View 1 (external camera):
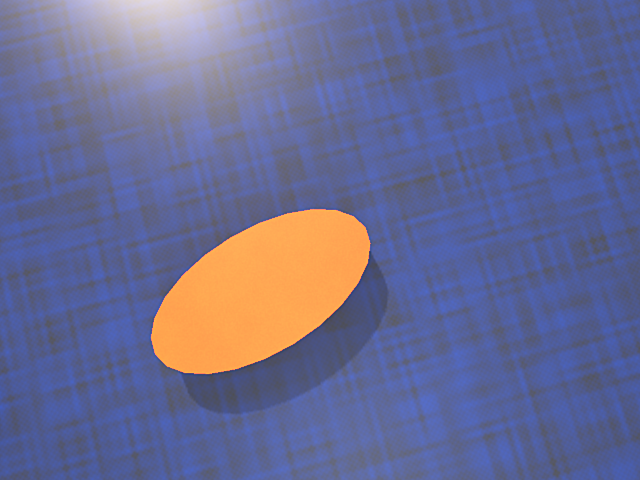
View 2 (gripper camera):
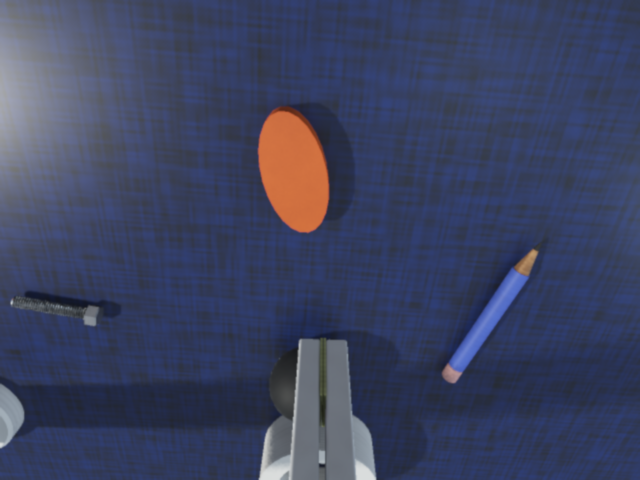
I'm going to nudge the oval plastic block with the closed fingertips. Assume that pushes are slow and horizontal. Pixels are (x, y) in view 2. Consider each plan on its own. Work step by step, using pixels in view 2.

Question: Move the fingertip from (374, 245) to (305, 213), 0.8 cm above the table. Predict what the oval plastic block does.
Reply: Center of mass: (295, 171)
Looking along the push, its line passes 2.5 cm left of the center of mass.
Pushing on the left turns it clockwise.
Answer: It slides, and turns clockwise by about 15° (seen from above).

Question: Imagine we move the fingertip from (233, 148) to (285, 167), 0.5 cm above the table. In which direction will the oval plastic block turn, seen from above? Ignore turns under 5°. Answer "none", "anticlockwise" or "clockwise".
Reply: Center of mass: (295, 171)
The line of the push goes through the center of mass.
That leaves almost no lever to turn it.
Answer: none

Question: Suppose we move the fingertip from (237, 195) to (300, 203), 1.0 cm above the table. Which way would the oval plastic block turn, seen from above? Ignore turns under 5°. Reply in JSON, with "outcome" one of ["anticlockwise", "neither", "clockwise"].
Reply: Center of mass: (295, 171)
Looking along the push, its line passes 2.2 cm right of the center of mass.
Pushing on the right turns it counterclockwise.
Answer: {"outcome": "anticlockwise"}

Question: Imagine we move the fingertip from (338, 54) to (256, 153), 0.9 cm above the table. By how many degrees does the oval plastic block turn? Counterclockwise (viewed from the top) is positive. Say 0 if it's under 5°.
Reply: Center of mass: (295, 171)
Looking along the push, its line passes 2.8 cm right of the center of mass.
Pushing on the right turns it counterclockwise.
Answer: 41

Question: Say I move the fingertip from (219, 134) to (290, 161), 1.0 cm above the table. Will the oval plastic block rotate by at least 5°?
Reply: Center of mass: (295, 171)
Looking along the push, its line passes 0.6 cm left of the center of mass.
Pushing on the left turns it clockwise.
Answer: Yes
